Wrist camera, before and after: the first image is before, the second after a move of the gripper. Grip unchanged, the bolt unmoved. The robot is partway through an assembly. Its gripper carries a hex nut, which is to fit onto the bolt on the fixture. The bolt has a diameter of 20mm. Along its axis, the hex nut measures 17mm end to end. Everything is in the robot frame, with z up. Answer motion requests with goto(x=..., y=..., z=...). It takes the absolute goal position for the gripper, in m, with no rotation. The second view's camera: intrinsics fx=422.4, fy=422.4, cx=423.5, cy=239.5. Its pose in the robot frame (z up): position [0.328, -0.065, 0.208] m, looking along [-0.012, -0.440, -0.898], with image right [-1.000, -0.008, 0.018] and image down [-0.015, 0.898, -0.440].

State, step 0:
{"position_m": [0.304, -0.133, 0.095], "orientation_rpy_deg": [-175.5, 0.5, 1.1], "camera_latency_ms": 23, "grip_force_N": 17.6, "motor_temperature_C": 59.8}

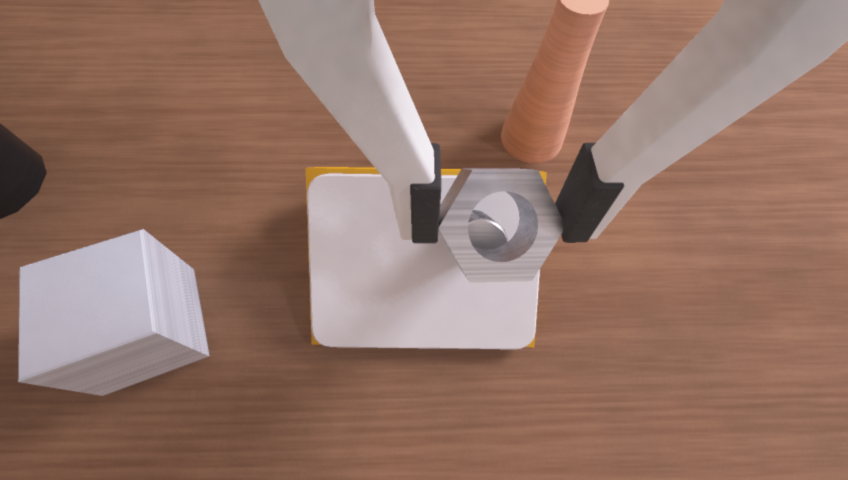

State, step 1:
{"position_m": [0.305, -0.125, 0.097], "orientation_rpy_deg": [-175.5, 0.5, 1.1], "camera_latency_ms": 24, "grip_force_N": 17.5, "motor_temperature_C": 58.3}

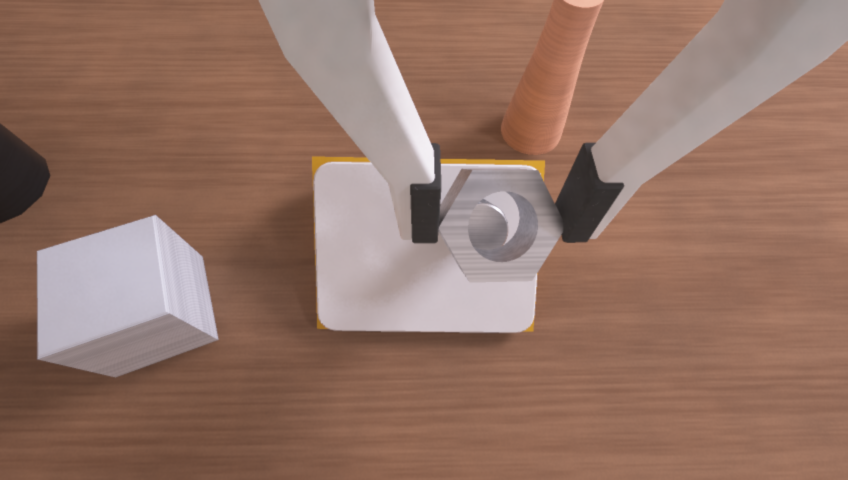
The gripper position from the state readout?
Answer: [0.305, -0.125, 0.097]
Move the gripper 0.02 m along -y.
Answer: goto(x=0.305, y=-0.145, z=0.097)
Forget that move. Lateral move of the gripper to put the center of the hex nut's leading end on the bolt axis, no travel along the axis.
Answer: goto(x=0.305, y=-0.120, z=0.093)
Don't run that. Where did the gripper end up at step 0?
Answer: [0.304, -0.133, 0.095]
